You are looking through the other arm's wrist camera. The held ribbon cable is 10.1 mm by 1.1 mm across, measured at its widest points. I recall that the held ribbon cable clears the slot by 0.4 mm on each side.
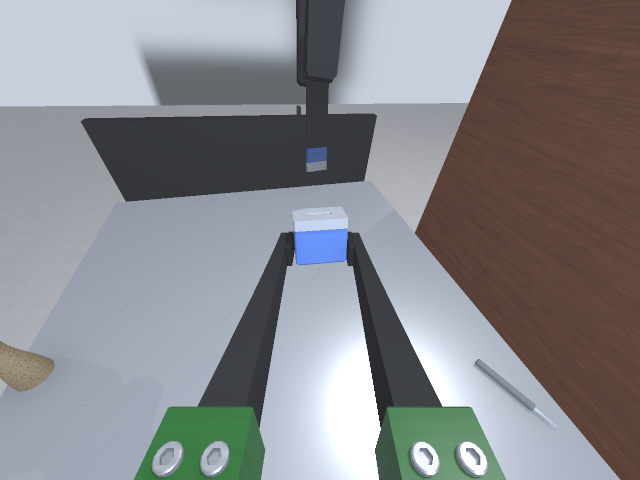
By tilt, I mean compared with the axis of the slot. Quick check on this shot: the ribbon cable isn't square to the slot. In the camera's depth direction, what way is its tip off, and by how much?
Away from the camera, 4°
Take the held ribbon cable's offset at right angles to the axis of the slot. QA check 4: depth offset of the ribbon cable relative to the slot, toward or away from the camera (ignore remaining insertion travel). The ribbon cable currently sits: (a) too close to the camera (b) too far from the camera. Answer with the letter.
b
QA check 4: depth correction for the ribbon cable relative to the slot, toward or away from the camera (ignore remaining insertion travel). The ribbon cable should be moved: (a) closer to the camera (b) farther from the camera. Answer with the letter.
a
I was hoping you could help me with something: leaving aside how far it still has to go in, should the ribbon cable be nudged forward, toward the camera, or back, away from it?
forward
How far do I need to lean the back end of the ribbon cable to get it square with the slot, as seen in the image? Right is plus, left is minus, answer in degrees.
-2°
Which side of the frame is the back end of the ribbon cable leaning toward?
Right
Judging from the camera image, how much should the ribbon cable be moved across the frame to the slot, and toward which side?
1 mm toward the right
